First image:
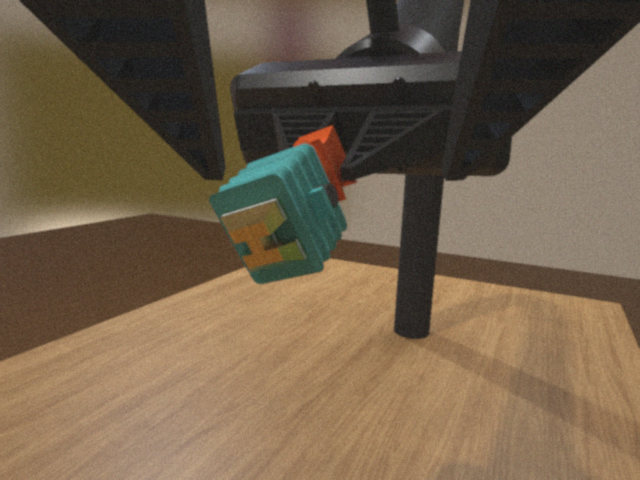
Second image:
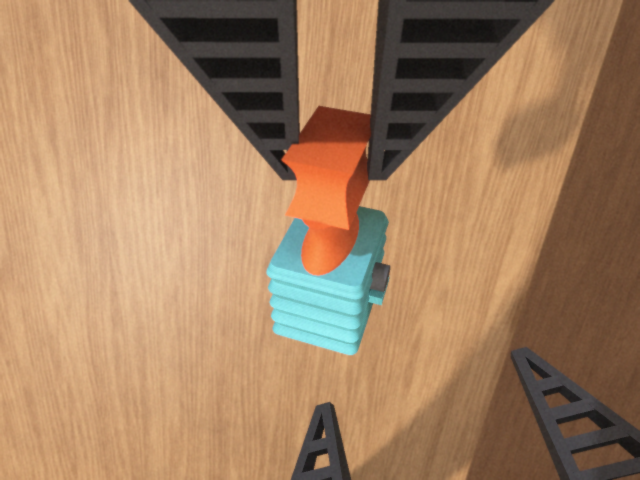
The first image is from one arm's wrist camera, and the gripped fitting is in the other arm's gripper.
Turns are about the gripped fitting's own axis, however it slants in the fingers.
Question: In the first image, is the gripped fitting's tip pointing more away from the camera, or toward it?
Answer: Toward
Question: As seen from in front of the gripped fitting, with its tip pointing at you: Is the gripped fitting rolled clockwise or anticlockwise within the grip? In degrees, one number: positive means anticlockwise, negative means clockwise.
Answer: 18.6
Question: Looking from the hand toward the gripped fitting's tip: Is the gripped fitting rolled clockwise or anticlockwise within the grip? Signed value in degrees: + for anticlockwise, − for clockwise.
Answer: -18.6
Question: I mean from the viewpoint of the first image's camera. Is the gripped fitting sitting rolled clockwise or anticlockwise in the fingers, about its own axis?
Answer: Anticlockwise
